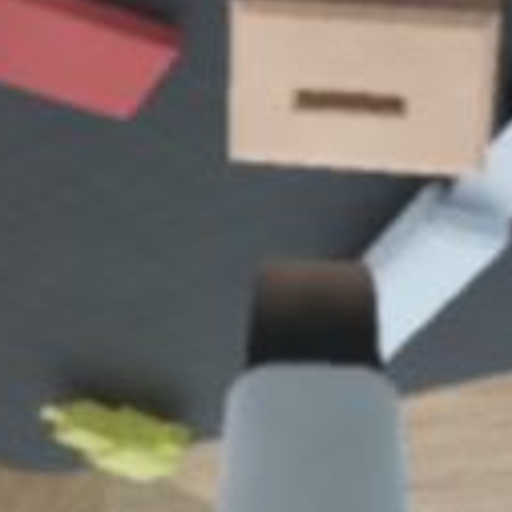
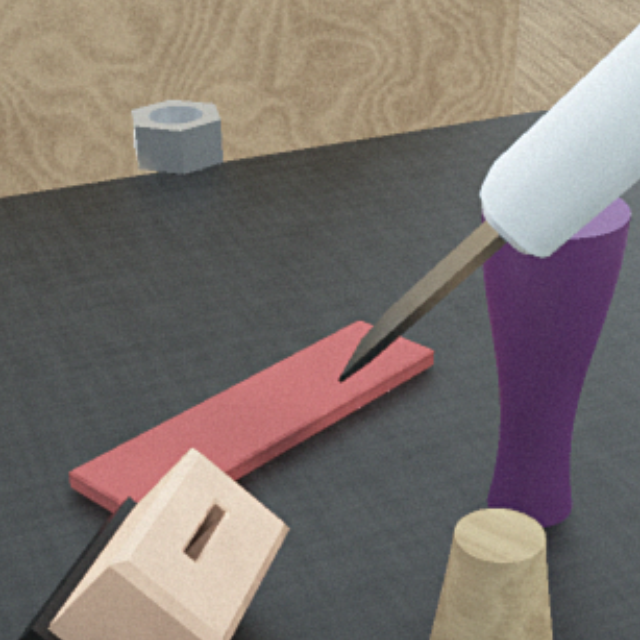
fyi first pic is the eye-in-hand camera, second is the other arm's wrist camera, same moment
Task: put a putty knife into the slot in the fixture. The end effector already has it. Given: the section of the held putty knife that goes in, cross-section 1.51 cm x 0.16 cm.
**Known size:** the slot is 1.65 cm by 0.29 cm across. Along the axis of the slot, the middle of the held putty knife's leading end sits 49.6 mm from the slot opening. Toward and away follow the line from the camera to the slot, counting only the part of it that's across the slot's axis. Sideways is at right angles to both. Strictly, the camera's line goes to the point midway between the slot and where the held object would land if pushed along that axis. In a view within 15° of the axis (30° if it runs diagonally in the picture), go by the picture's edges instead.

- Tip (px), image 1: (315, 263)
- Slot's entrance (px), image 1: (349, 103)
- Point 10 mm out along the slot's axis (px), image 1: (344, 126)
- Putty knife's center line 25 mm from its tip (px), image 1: (314, 353)
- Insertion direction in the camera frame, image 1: [0.09, -0.40, 0.91]
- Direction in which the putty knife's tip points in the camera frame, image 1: [0.00, -0.38, 0.93]
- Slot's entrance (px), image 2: (207, 530)
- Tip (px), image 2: (351, 360)
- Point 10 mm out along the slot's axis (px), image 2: (236, 501)
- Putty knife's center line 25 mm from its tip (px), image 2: (448, 273)
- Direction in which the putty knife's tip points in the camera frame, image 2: [-0.58, 0.49, 0.64]
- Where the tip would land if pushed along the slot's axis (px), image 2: (193, 516)
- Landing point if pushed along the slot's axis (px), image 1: (345, 125)
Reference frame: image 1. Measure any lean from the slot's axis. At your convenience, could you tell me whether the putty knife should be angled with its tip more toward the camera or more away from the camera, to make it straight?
Toward
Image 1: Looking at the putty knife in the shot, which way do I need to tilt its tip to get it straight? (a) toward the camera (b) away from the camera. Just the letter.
a
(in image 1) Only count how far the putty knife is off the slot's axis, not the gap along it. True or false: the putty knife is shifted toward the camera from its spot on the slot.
False
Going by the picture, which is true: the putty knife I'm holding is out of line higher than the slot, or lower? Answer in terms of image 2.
higher
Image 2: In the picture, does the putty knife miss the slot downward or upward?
It misses upward in the picture.
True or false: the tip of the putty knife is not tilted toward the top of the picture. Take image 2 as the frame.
False
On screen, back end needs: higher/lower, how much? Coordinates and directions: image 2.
Higher, 2°
